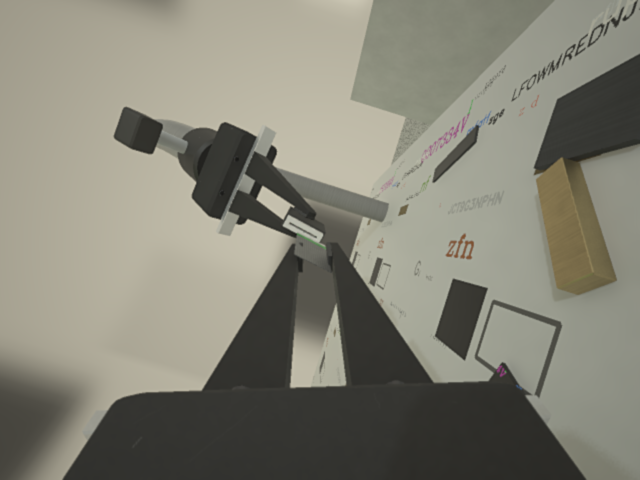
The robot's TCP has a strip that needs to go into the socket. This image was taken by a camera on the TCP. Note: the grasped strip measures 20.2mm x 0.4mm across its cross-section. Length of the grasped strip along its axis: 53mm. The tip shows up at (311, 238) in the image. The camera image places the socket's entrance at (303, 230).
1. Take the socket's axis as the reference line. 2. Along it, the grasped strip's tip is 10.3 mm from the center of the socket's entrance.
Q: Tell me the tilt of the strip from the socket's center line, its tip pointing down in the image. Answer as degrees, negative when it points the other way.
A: 2
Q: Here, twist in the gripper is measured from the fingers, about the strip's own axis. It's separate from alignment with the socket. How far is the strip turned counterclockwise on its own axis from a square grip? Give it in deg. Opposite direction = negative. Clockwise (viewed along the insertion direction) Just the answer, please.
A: -30
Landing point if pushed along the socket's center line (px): (311, 234)
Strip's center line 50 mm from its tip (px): (313, 261)
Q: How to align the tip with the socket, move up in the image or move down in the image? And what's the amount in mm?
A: Up, 3.0 mm
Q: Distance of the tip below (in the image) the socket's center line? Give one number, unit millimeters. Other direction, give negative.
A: 3.0
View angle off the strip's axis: 13 deg
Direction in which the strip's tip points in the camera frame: [-0.04, -0.24, 0.97]
